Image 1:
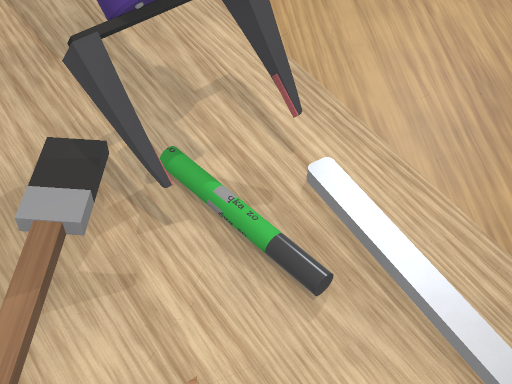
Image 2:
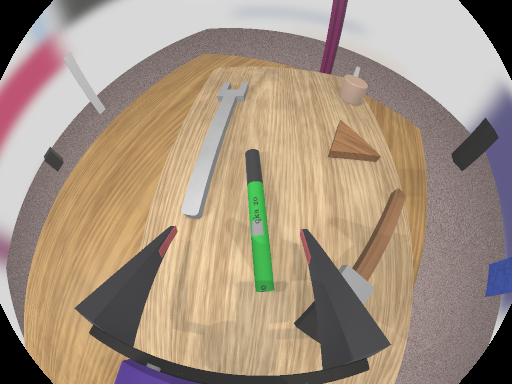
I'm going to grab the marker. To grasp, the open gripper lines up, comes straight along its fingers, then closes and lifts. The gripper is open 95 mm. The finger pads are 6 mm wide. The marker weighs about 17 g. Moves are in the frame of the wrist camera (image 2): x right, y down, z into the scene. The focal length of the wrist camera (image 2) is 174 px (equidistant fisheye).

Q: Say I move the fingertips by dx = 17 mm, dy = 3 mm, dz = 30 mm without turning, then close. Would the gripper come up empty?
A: No

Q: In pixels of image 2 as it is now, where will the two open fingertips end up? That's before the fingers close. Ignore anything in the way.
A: (207, 226) and (310, 227)

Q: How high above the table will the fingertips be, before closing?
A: 9 mm

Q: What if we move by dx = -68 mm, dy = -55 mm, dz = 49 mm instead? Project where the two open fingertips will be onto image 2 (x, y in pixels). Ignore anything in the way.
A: (145, 169) and (220, 166)

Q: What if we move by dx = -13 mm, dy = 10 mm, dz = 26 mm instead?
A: (177, 232) and (278, 236)

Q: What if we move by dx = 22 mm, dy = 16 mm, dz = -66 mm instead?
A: (164, 294) and (376, 291)
